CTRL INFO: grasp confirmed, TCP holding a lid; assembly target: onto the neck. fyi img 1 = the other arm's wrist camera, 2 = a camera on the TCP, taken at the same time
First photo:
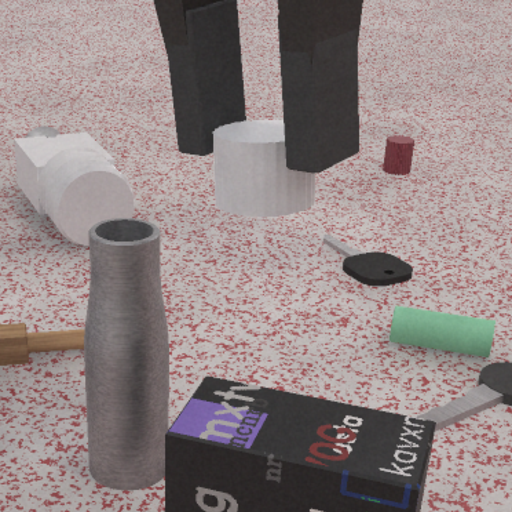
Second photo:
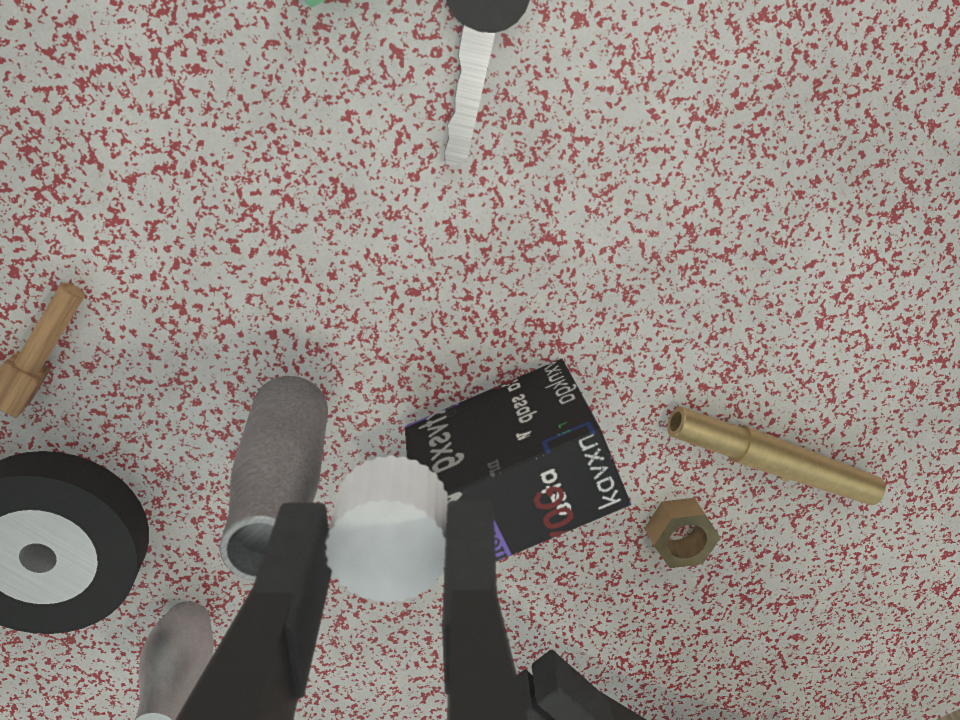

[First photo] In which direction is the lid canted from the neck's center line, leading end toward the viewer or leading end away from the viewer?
Toward

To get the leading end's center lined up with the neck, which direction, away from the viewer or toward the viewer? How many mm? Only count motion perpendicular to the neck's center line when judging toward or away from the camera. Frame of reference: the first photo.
Away, 8 mm

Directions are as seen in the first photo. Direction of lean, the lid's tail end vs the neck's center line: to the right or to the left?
Left

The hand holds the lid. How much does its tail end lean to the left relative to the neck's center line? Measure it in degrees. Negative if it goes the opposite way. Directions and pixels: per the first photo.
4
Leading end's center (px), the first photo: [264, 201]
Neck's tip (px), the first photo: [124, 230]
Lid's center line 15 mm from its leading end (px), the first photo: [264, 134]
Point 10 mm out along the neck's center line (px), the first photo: [123, 190]
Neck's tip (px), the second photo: [259, 550]
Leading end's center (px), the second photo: [392, 504]
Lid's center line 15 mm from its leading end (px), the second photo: [387, 549]
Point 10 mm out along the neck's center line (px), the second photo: [253, 579]
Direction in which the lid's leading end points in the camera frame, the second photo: [-0.03, -0.38, 0.93]
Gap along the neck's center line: 11 mm
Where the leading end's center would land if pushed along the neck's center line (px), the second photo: [391, 477]
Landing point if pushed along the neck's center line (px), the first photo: [262, 245]

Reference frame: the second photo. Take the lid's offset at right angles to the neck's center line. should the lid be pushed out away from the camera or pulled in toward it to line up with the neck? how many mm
pushed out away from the camera, 21 mm

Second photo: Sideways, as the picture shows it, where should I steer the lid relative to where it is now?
Further left

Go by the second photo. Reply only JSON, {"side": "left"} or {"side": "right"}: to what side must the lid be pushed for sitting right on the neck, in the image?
{"side": "left"}
